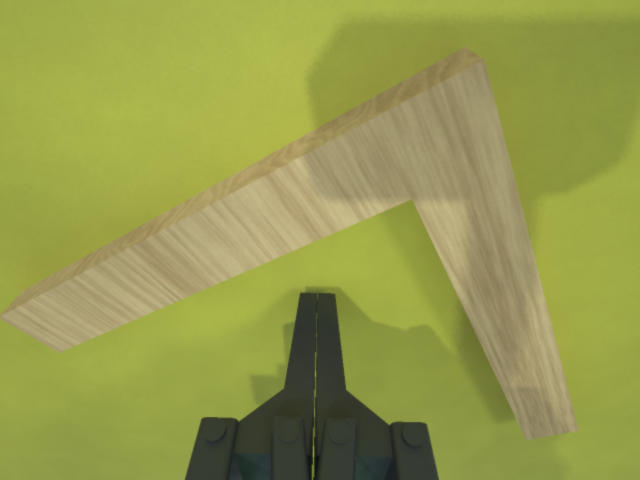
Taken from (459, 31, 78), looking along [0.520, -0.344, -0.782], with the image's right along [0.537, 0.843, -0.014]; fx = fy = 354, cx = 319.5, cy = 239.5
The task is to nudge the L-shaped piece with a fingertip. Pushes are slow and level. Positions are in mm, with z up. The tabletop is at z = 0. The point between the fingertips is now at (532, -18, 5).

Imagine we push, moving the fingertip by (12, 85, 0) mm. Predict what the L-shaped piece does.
It slides along with almost no turn.

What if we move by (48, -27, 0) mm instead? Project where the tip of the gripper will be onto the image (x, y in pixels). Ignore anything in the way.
(324, 402)

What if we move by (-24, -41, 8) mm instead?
(160, 337)

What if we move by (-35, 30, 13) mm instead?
(344, 226)

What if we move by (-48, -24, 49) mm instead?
(20, 444)

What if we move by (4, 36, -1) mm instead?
(428, 279)

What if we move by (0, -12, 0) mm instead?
(286, 328)
